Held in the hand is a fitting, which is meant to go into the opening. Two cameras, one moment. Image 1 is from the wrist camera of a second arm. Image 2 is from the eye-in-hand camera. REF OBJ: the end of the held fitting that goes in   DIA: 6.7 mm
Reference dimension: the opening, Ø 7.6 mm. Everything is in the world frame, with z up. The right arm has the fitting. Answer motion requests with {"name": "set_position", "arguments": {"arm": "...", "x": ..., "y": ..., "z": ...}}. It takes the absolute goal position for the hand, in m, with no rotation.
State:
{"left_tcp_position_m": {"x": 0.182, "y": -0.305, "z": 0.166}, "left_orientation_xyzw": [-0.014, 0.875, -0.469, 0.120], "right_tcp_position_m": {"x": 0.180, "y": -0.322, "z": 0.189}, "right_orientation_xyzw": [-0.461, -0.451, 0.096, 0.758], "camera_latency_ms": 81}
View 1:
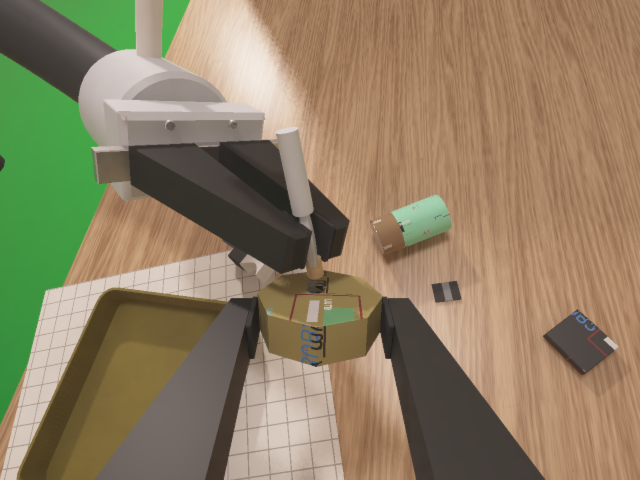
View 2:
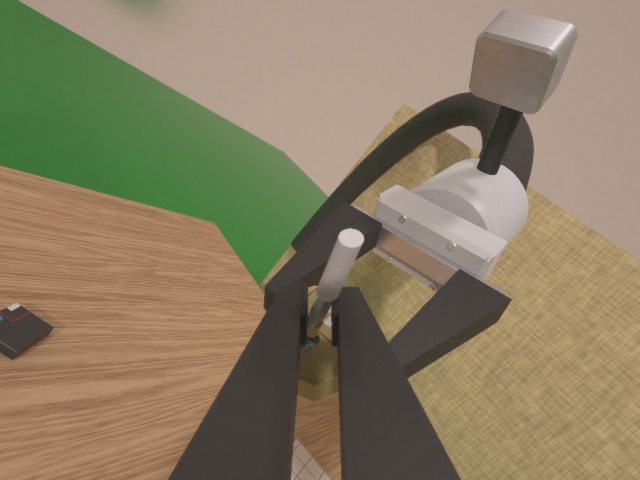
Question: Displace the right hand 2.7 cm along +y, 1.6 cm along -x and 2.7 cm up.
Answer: {"name": "set_position", "arguments": {"arm": "right", "x": 0.164, "y": -0.295, "z": 0.216}}
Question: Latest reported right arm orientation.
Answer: [-0.461, -0.451, 0.096, 0.758]
